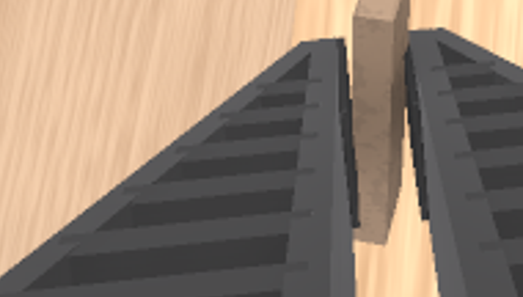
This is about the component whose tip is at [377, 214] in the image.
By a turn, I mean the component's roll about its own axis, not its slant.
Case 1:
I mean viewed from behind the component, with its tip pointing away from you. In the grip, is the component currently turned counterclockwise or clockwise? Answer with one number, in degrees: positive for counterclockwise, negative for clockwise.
-16.0
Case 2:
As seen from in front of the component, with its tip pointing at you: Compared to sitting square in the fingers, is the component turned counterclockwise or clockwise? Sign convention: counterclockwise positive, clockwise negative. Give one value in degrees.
16.0
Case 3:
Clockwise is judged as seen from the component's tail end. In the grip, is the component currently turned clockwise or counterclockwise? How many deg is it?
Clockwise, 16.0°
